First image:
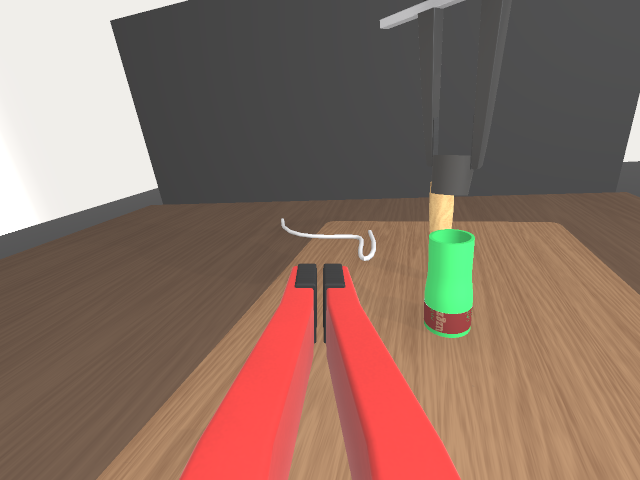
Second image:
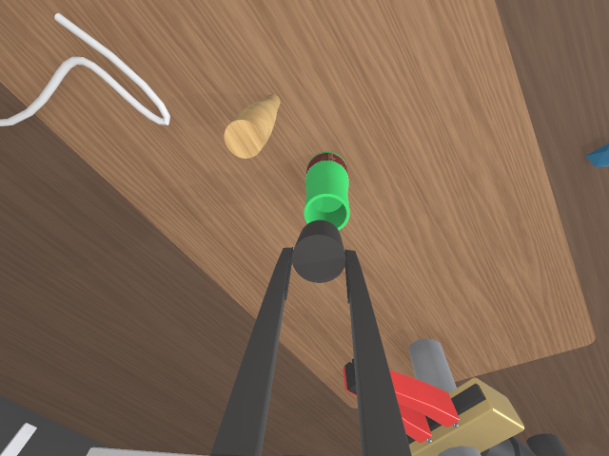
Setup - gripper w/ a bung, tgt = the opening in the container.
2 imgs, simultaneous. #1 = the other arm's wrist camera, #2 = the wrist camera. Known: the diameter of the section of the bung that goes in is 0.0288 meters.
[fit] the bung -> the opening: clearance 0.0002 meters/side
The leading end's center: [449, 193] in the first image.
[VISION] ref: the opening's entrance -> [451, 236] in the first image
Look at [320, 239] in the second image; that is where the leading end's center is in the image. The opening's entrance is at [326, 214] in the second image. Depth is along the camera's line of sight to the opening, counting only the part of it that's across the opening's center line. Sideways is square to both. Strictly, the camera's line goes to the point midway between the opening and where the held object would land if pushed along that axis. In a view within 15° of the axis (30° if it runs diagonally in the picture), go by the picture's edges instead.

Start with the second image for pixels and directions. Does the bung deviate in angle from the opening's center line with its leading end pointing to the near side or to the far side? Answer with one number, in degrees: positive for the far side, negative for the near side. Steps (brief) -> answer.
Leading end at [320, 239]
20 mm back along its center line: [319, 253]
If it were straight, that would be at [319, 258]
The difference has a component of 5.0 px to the near side
At about 1.34 px/mm, that's 5.0 / 1.34 = 3.7 mm
Its tail end leans asin(3.7 / 20) = 11° that way, so its leading end points to the far side
Final answer: 11

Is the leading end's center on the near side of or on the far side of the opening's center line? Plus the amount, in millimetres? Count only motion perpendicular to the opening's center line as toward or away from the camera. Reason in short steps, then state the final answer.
The second image: leading end at [320, 239], opening at [326, 214]
The first image: leading end at [449, 193], opening at [451, 236]
Let g be the gap along the axis, d the offset away from the second image's camera, and s the offset to the right in the second image
s ≈ -4.2 mm
In the second image it looks 16.2 mm out along the axis: 0.5 g + 0.87 d + 0.02 s = 16.2
In the first image it looks 32.8 mm out along the axis: 0.93 g - 0.31 d - 0.18 s = 32.8
Solving: g = 34.2 mm, d = -0.9 mm
Final answer: 0.9 mm to the near side

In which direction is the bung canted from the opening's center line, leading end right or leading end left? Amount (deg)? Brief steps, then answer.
Leading end at [320, 239]
20 mm back along its center line: [319, 253]
If it were straight, that would be at [319, 258]
The difference has a component of 0.6 px left
At about 1.7 px/mm, that's 0.6 / 1.7 = 0.4 mm
Its tail end leans asin(0.4 / 20) = 1° that way, so its leading end points right
Final answer: 1° right

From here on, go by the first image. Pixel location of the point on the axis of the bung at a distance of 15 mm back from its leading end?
[451, 174]

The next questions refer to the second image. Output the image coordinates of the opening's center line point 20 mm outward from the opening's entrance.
[326, 228]

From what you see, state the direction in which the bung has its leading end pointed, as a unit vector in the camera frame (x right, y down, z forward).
[0.08, -0.37, 0.93]

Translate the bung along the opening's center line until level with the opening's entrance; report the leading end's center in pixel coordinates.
[321, 213]

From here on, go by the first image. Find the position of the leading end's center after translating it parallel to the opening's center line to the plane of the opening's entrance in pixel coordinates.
[447, 234]

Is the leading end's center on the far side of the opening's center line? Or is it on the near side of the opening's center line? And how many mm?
2.8 mm to the far side

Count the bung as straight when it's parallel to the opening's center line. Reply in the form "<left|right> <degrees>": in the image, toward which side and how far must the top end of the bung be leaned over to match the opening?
left 4

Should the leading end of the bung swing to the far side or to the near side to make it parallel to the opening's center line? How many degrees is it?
10° to the far side

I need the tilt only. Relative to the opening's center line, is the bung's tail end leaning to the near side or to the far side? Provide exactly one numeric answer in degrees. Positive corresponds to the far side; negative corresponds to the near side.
10
